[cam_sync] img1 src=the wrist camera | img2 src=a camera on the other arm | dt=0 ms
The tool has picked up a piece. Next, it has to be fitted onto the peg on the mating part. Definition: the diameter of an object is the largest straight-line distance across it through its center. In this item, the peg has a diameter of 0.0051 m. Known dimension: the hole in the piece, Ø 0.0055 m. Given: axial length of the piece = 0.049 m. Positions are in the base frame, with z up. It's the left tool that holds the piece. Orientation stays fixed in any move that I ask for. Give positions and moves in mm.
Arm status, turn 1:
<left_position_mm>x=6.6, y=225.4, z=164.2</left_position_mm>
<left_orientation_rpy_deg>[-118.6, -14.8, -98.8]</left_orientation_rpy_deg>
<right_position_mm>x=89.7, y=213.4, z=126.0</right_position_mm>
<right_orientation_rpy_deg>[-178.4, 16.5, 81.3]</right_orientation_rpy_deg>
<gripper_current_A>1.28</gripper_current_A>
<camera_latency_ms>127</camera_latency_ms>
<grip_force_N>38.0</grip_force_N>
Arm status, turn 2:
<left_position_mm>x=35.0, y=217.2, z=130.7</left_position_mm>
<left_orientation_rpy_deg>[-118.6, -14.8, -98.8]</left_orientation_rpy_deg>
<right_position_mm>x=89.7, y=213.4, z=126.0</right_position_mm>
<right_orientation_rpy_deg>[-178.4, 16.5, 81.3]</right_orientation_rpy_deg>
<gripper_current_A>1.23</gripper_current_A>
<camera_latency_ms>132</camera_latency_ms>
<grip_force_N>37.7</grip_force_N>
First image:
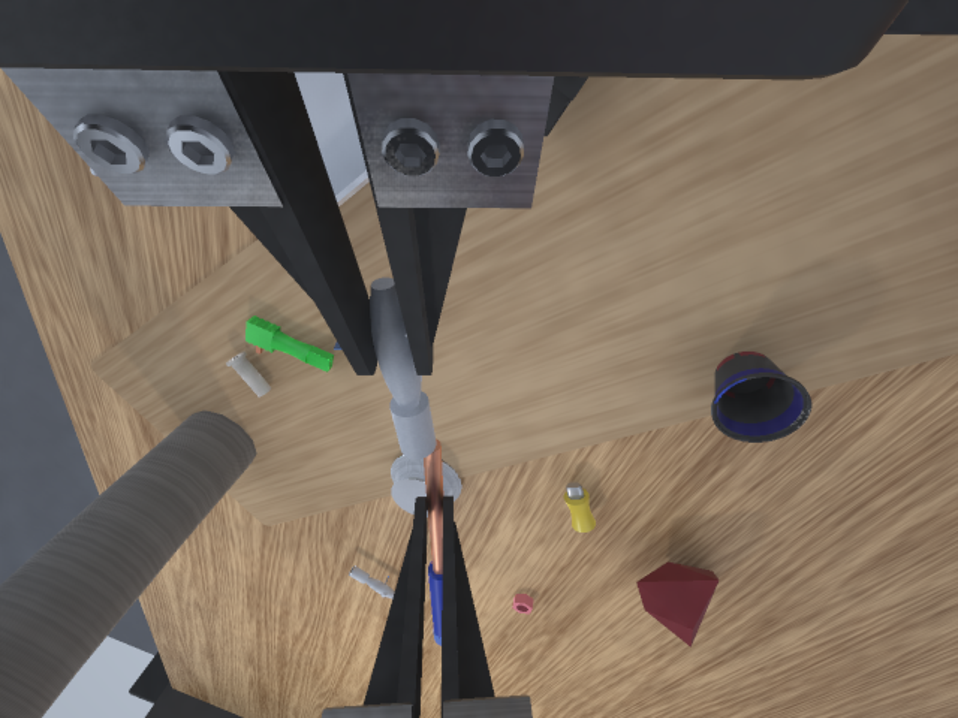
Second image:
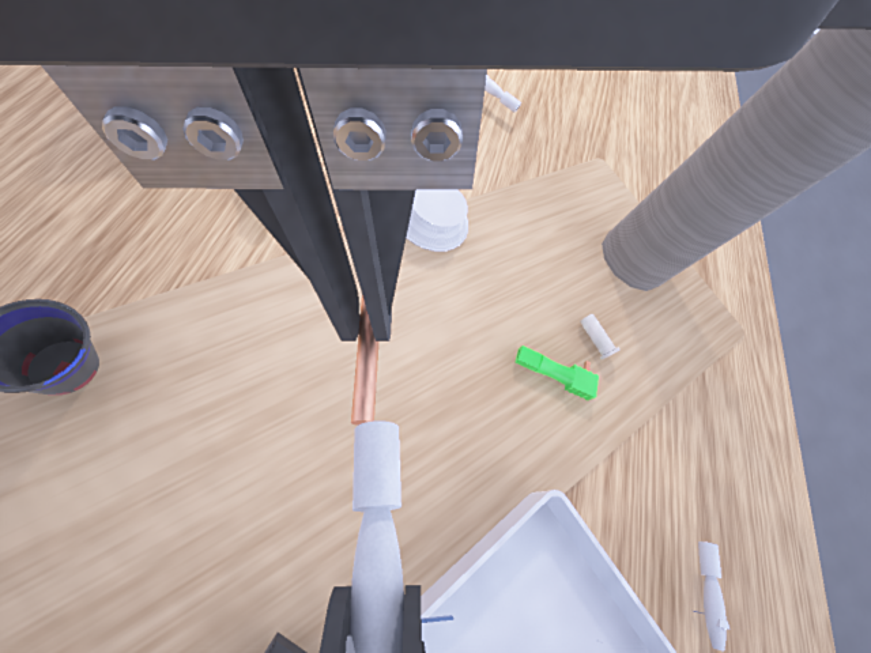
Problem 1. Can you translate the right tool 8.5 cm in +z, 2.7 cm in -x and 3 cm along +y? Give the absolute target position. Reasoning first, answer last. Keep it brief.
Now at x=89.7, y=213.4, z=126.0
Move by x=-27.0, y=30.0, z=85.0
x: 89.7 - 27.0 = 62.7
y: 213.4 + 30.0 = 243.4
z: 126.0 + 85.0 = 211.0
So: x=62.7, y=243.4, z=211.0
